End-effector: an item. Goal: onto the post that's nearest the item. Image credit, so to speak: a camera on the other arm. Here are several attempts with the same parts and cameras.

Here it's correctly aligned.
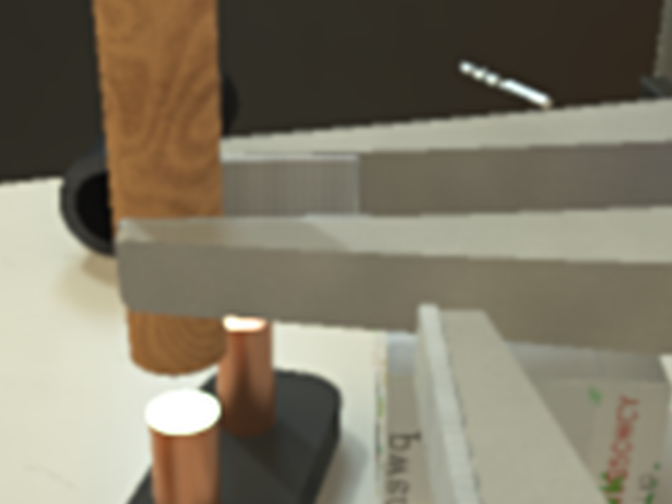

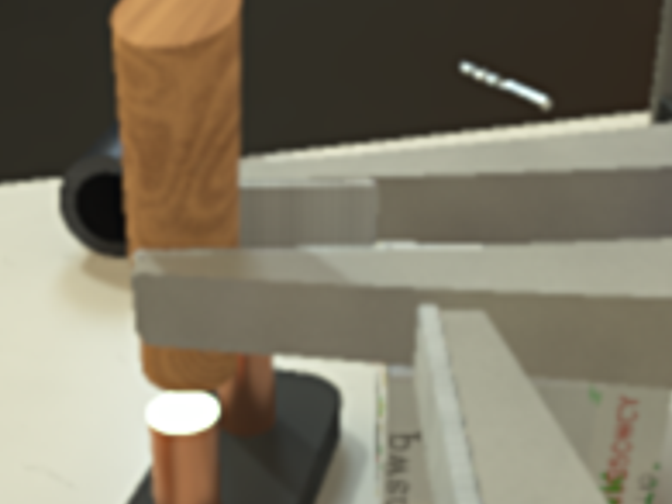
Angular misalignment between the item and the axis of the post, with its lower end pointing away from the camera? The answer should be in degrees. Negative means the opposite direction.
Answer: 11
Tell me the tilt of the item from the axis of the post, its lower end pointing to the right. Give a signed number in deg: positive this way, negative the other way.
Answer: -1
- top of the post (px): (182,411)
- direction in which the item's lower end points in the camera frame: [-0.05, 0.78, 0.62]

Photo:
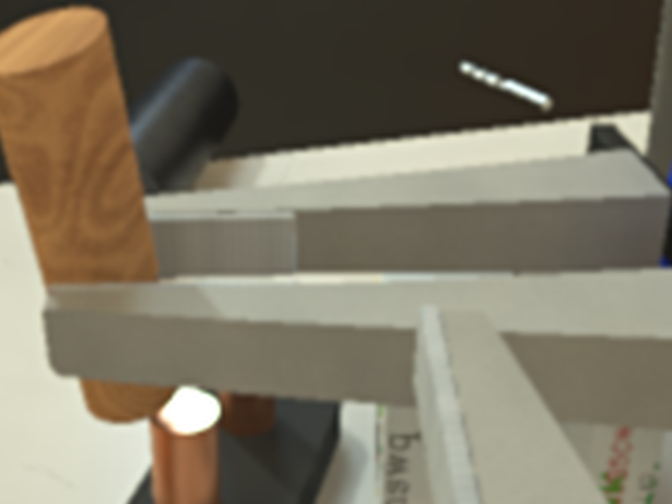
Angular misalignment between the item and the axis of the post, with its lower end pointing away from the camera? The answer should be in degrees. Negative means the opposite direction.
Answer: 5
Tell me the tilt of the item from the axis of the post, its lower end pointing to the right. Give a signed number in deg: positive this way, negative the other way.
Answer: 7
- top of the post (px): (182,411)
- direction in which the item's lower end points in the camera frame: [0.09, 0.83, 0.55]

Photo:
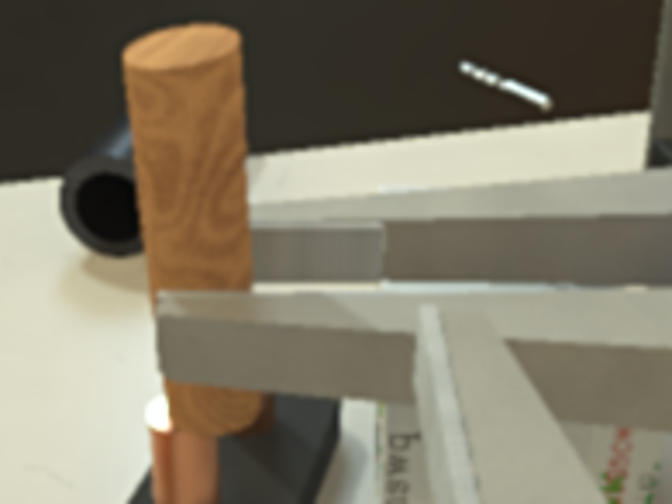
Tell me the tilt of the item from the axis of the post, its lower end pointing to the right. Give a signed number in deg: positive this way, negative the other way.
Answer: 2
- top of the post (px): (182,411)
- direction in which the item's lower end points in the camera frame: [0.02, 0.89, 0.46]

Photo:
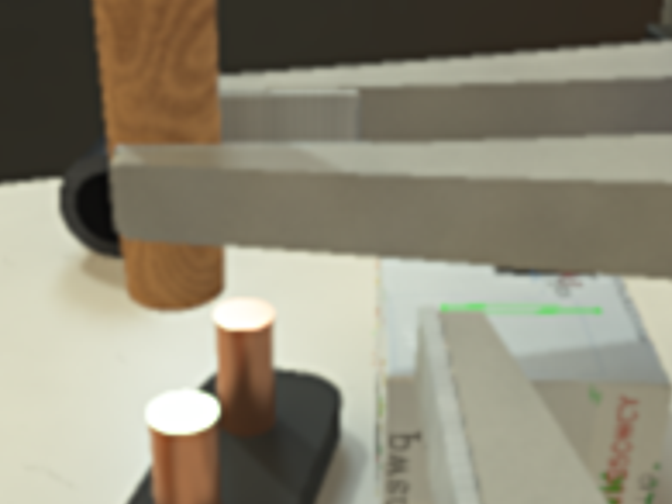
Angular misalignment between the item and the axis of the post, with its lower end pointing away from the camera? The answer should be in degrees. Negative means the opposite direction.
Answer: 3
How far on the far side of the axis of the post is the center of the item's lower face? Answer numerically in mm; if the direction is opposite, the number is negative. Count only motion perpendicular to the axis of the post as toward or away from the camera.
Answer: 3
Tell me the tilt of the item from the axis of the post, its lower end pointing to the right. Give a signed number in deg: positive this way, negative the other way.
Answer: 0
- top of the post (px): (182,411)
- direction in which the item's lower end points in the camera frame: [-0.01, 0.86, 0.51]

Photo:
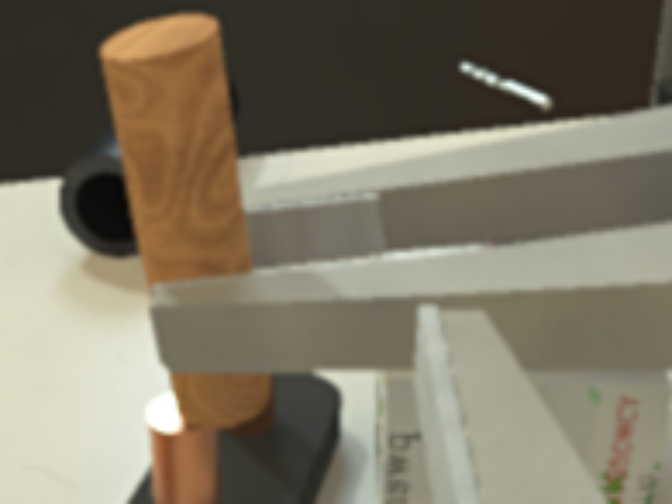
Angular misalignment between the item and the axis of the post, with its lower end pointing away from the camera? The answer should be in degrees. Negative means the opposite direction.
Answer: -1
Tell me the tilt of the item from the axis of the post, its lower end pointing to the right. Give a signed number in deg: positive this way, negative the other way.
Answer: 6
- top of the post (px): (182,411)
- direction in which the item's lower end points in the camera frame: [0.10, 0.88, 0.46]

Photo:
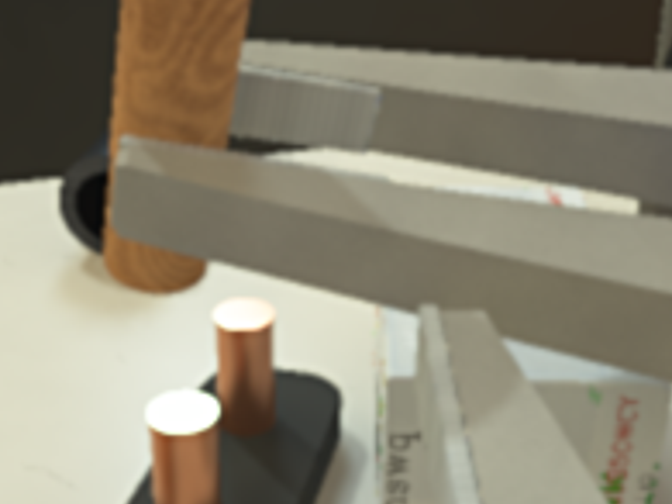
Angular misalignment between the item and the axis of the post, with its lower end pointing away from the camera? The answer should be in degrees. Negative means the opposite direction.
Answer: 12
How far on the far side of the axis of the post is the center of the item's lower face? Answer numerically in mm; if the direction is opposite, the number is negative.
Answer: -2
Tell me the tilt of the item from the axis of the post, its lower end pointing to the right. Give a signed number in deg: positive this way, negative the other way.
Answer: -9
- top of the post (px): (182,411)
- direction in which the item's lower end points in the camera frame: [-0.19, 0.77, 0.61]

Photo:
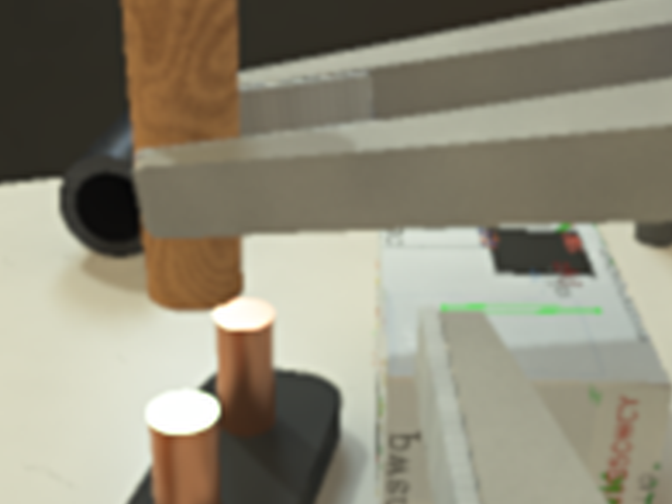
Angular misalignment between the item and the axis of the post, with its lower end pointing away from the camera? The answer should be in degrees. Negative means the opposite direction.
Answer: -1
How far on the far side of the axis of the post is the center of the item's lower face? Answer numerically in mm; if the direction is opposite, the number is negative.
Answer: 6
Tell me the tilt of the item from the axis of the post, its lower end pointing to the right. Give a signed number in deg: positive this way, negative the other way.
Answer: 0
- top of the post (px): (182,411)
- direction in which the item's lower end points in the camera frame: [-0.01, 0.89, 0.45]
